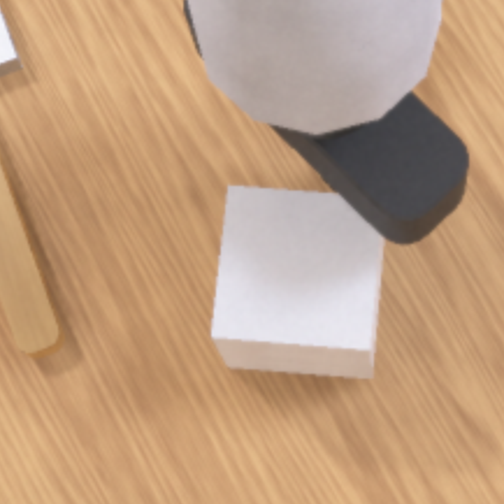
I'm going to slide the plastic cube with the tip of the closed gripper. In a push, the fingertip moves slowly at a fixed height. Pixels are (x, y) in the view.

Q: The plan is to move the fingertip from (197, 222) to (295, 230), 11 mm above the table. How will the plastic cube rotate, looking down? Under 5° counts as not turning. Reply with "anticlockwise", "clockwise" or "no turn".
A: clockwise
